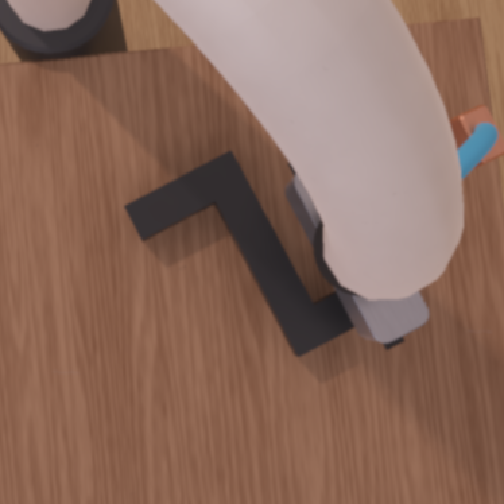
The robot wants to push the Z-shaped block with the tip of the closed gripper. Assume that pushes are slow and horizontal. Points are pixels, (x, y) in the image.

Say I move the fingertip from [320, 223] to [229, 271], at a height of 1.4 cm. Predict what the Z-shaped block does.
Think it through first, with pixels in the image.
In the image, it goes mostly left.
The center of mass is at [263, 253].
The push's line passes through the center of mass.
Pushing left, through the center of mass, slides it with almost no turn.
Answer: It slides along with almost no turn.
